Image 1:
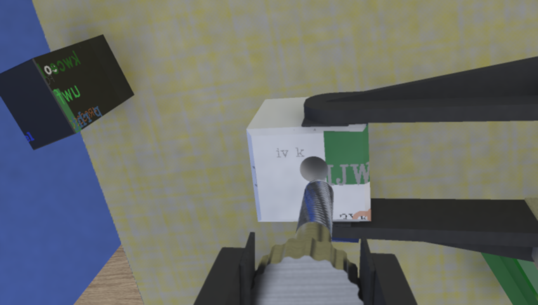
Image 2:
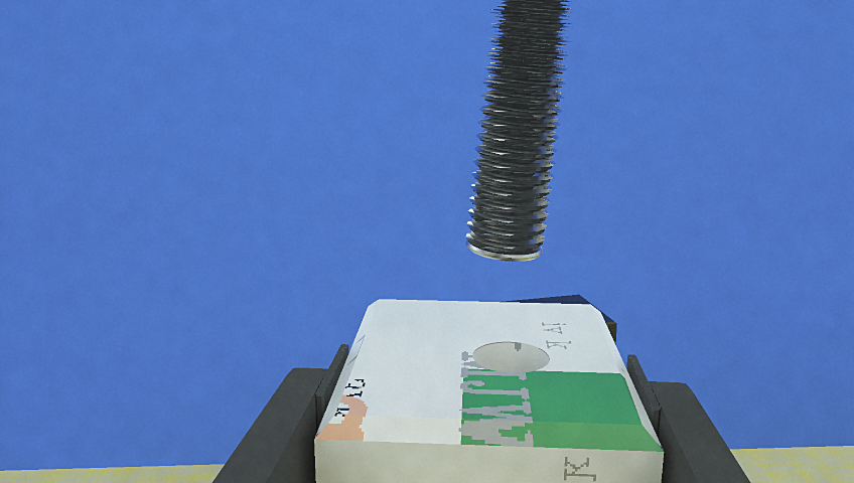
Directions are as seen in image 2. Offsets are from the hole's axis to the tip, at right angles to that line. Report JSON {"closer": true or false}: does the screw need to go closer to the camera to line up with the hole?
{"closer": false}

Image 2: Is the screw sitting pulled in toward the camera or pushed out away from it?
Pulled in toward the camera, 2.9 mm.

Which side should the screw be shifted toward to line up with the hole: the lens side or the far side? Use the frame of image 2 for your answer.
the far side

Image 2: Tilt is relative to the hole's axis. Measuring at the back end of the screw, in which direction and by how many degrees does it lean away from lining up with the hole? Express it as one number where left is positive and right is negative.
-5°

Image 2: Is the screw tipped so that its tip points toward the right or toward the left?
Its tip points toward the left.

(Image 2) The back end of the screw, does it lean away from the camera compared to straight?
No

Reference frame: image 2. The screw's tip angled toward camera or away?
away

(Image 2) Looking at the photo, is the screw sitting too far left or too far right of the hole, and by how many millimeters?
Too far left, 1.4 mm
